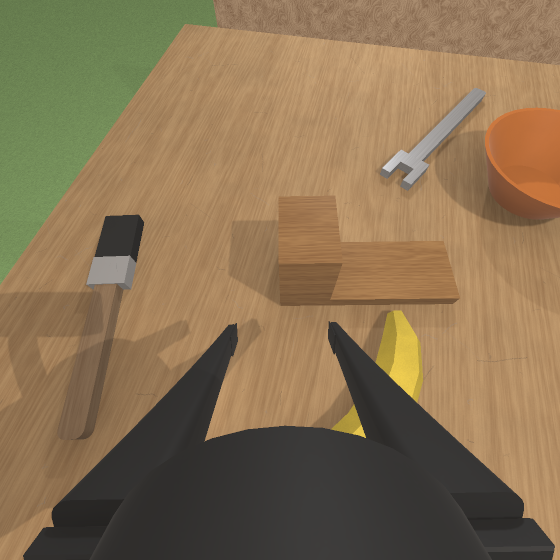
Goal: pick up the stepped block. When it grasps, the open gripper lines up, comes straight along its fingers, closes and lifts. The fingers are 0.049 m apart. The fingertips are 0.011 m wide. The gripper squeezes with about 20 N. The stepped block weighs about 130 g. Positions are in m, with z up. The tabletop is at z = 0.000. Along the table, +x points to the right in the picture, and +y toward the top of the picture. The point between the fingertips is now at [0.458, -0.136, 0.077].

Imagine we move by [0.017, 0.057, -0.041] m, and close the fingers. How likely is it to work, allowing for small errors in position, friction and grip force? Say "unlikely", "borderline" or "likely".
likely

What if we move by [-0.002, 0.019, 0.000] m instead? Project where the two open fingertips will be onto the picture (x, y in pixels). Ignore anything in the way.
[236, 299] and [322, 297]

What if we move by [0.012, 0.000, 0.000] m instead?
[259, 332] and [349, 330]

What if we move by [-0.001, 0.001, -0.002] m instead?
[237, 331] and [326, 329]

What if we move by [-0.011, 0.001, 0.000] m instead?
[218, 329] and [308, 327]
